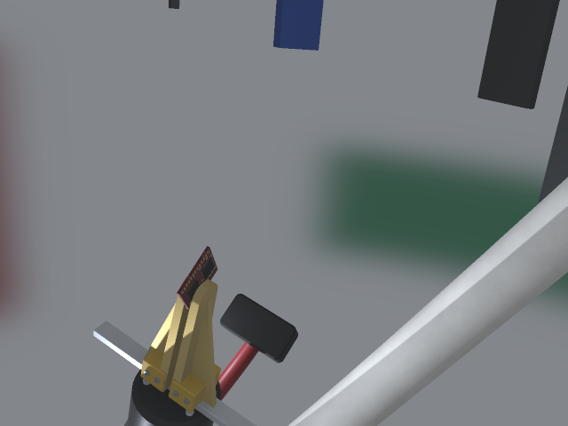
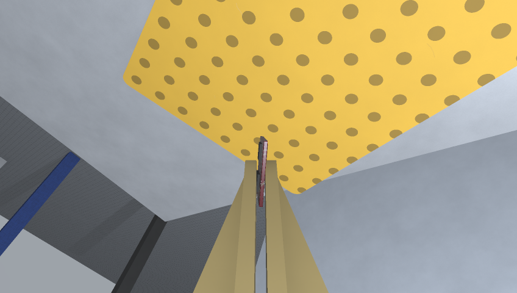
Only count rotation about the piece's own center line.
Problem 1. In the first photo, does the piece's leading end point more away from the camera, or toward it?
toward
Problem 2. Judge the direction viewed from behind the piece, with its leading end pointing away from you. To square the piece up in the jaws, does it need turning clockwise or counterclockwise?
counterclockwise
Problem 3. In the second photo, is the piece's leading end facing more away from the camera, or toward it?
away
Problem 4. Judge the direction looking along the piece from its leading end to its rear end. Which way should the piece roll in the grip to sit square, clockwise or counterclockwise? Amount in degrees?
4 degrees clockwise
